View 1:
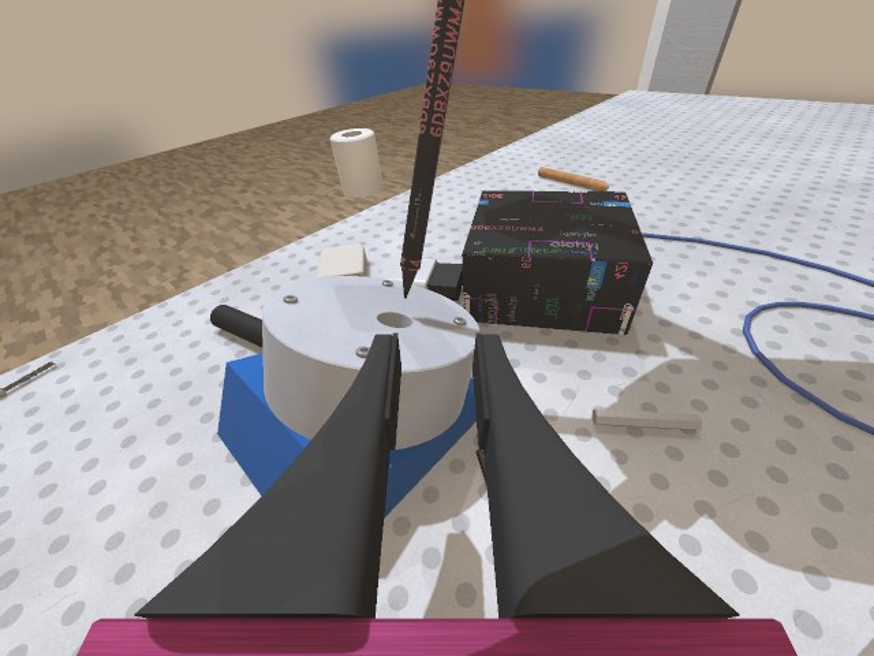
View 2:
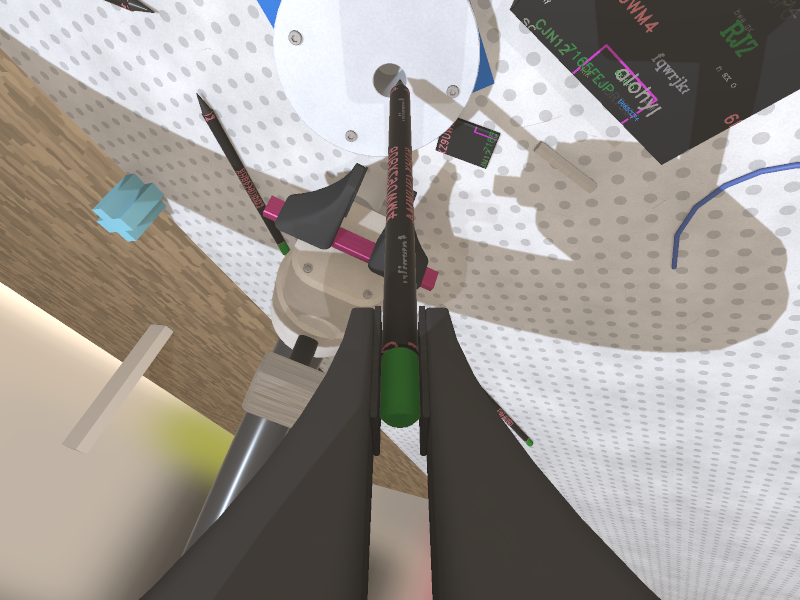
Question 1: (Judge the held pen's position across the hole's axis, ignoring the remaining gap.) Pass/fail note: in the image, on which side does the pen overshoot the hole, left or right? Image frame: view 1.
Right
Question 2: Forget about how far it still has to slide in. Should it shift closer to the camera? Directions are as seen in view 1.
Yes
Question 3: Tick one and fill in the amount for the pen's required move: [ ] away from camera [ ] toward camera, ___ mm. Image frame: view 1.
Toward camera, 4.4 mm
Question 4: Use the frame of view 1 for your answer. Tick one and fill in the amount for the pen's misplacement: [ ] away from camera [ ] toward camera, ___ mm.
Away from camera, 4.4 mm
